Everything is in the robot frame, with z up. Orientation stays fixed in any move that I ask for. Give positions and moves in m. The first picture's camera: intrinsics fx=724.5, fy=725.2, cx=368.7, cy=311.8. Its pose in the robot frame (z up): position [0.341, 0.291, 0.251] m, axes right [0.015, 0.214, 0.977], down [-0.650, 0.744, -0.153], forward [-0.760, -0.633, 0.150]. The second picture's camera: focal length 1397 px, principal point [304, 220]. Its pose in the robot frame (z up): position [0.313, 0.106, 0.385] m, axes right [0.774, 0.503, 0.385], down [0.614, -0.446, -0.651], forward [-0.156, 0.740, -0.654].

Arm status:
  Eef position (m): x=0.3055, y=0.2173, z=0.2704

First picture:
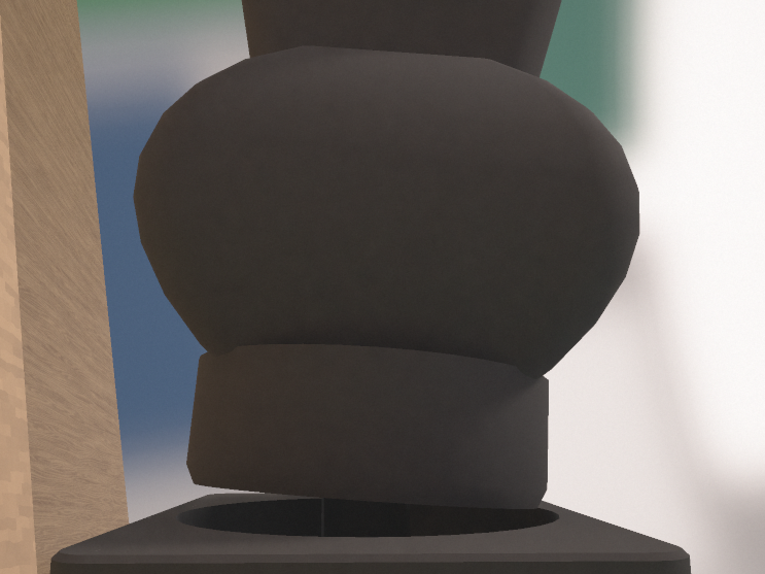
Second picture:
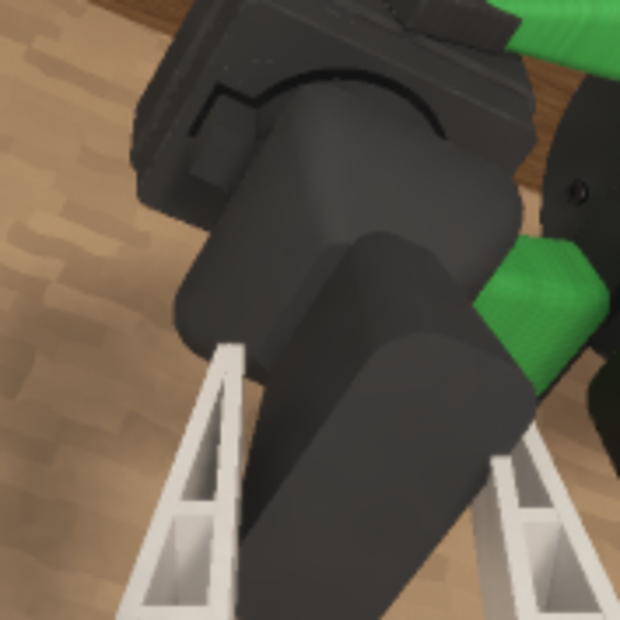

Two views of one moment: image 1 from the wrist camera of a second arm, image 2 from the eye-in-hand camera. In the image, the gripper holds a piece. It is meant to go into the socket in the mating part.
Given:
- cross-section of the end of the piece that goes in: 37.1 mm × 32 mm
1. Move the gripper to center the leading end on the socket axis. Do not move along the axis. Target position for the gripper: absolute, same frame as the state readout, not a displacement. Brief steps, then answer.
Now at x=0.3055, y=0.2173, z=0.2704
Move by x=0.0000, y=0.0000, z=0.0002
x: 0.3055 + 0.0000 = 0.3055
y: 0.2173 + 0.0000 = 0.2173
z: 0.2704 + 0.0002 = 0.2706
Answer: x=0.3055, y=0.2173, z=0.2706
